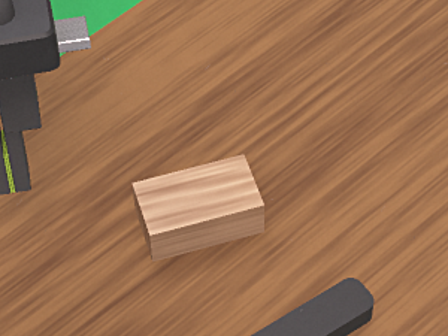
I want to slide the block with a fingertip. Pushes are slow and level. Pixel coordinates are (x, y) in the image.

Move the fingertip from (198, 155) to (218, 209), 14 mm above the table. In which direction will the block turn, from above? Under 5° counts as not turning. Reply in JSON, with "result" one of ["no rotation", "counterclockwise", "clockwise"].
{"result": "clockwise"}
